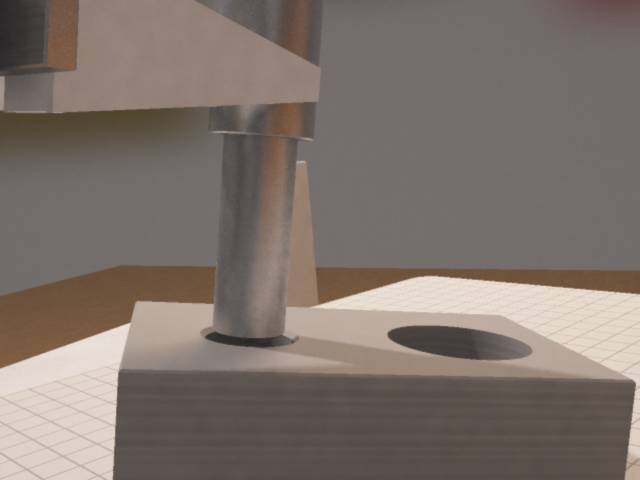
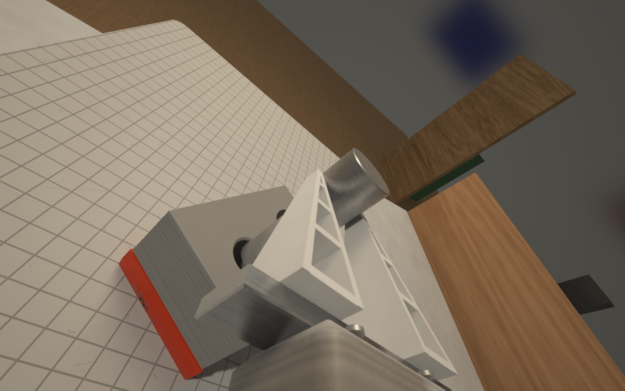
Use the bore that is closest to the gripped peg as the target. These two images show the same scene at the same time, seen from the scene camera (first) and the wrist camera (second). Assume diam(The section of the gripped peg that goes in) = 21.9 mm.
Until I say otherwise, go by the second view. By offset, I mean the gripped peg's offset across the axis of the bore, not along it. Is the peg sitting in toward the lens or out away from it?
in
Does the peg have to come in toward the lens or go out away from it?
out
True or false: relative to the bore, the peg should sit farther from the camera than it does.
True
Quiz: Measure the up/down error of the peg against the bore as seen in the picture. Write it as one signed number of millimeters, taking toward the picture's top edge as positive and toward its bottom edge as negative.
-2.2 mm
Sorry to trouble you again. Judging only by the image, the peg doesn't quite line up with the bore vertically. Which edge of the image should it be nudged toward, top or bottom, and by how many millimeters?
Top, 2.2 mm
